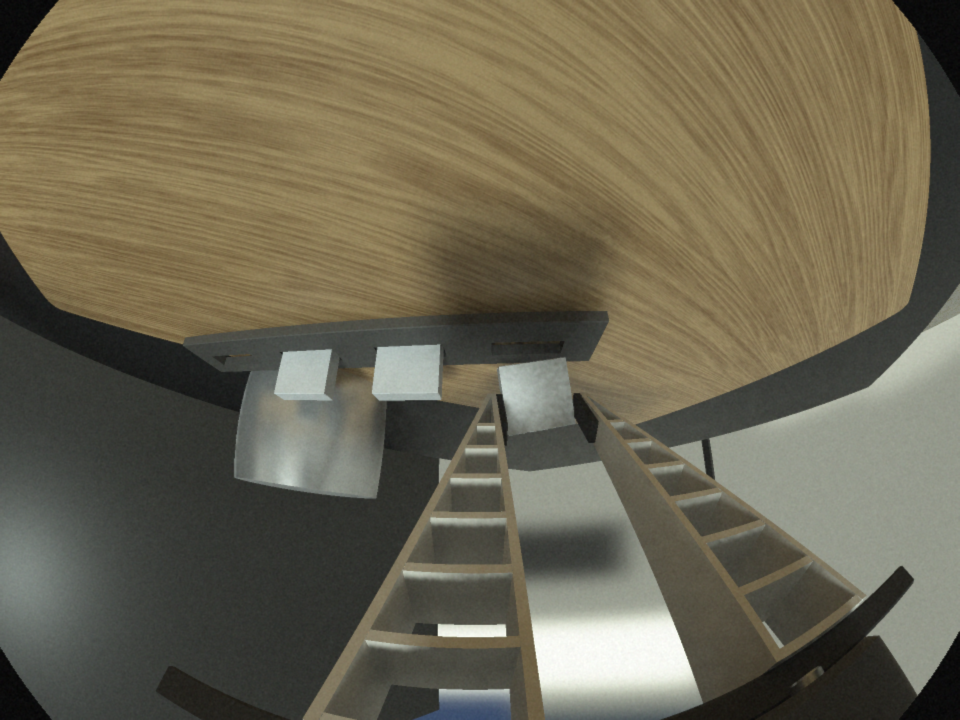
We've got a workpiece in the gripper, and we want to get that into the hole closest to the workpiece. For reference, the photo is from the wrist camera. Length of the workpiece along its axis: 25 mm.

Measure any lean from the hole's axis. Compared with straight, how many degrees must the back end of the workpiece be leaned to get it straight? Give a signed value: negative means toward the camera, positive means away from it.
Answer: -20°
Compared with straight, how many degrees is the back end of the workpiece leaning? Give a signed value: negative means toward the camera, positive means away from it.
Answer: +20°
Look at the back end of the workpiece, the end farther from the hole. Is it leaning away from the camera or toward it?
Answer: Away
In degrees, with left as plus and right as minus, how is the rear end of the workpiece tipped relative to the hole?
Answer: -5°
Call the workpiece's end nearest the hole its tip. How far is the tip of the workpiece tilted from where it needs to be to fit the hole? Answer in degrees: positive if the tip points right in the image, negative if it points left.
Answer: -5°
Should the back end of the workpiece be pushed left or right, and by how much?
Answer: Left, 5°
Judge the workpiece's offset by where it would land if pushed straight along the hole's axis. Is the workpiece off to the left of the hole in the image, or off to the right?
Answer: It's off to the right.
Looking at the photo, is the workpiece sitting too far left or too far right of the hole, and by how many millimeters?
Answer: Too far right, 0.8 mm
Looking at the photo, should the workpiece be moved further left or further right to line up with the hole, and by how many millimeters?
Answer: Further left, 0.8 mm
